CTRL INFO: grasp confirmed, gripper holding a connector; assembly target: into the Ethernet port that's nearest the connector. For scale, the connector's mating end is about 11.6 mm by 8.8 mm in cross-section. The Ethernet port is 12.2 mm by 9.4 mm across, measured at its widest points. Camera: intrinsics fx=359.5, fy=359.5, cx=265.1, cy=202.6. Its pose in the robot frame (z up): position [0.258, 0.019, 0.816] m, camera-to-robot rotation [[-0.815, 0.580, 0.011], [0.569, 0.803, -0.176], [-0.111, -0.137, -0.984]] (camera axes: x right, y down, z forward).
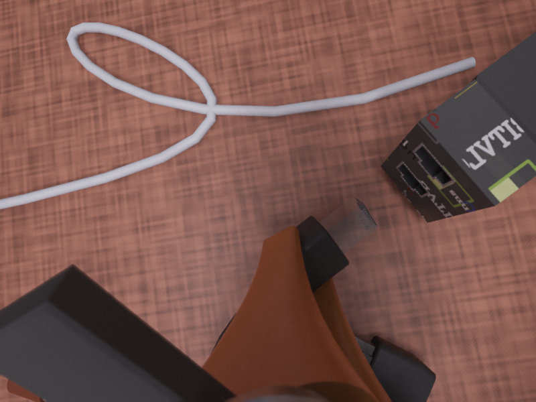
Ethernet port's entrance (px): [412, 179]
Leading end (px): [365, 211]
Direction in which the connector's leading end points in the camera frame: [0.79, -0.61, -0.01]
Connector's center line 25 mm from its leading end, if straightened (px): [306, 255]
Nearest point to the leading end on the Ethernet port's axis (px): [367, 213]
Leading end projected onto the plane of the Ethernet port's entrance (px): [410, 178]

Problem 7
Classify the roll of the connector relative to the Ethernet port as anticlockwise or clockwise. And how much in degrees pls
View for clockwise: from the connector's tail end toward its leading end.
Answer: Clockwise, 36°

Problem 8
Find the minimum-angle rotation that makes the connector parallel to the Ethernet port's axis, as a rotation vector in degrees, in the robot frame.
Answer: [0, -1, -1]

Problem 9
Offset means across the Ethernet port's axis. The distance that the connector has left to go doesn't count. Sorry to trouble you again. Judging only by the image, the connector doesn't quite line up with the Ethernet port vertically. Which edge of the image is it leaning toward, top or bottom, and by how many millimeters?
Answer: Top, 0.7 mm

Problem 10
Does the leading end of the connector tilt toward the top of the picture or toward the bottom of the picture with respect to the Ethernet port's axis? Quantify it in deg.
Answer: Up, 1°

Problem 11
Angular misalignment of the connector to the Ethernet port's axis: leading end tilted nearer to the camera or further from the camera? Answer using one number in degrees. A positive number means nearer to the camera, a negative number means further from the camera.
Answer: 1

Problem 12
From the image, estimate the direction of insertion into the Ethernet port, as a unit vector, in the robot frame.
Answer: [-1.00, -0.02, 0.00]

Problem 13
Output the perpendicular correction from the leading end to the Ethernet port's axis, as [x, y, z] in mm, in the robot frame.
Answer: [0.0, 0.7, -0.2]
